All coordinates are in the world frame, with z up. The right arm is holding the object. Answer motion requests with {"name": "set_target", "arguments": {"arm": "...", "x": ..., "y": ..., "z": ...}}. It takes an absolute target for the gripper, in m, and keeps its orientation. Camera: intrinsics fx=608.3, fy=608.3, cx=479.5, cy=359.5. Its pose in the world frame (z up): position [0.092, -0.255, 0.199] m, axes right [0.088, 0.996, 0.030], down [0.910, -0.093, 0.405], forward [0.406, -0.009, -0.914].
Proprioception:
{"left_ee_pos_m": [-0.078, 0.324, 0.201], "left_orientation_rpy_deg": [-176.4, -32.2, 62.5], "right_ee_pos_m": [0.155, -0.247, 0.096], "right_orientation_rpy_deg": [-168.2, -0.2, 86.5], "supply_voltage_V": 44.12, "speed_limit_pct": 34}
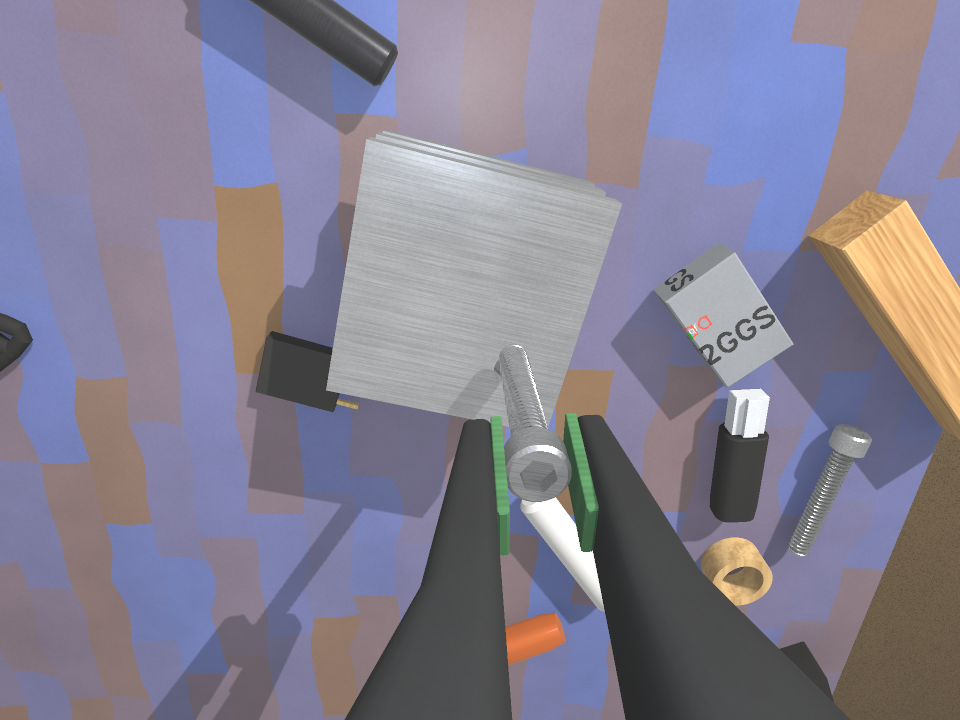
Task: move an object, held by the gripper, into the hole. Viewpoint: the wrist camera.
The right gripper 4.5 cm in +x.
{"name": "set_target", "arguments": {"arm": "right", "x": 0.200, "y": -0.247, "z": 0.096}}

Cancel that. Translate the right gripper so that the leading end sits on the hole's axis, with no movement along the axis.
{"name": "set_target", "arguments": {"arm": "right", "x": 0.162, "y": -0.248, "z": 0.096}}
